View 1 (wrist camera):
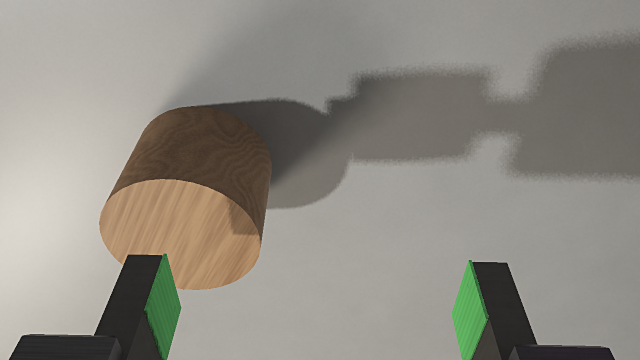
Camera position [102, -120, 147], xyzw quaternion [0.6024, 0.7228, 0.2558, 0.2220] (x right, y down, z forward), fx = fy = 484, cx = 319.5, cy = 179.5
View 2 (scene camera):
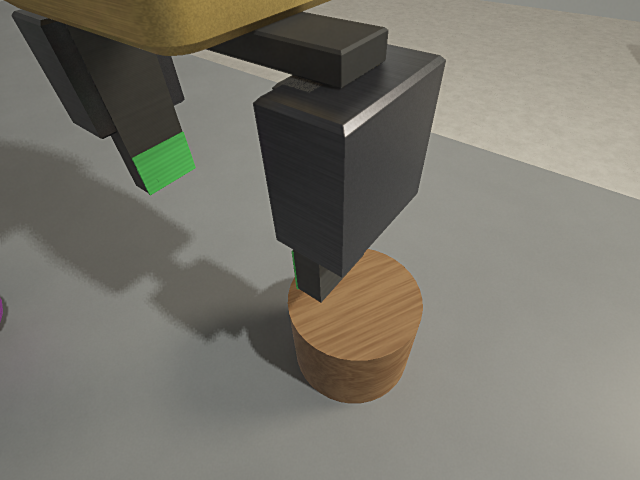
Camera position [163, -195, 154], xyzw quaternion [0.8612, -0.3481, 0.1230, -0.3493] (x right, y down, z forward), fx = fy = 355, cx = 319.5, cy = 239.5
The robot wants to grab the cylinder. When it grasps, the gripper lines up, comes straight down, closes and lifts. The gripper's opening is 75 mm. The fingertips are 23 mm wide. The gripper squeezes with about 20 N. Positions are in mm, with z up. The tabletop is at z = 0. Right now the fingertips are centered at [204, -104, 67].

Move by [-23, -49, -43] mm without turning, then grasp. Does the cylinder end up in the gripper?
No

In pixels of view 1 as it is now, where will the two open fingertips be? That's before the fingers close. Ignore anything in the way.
[38, 95] and [295, 101]
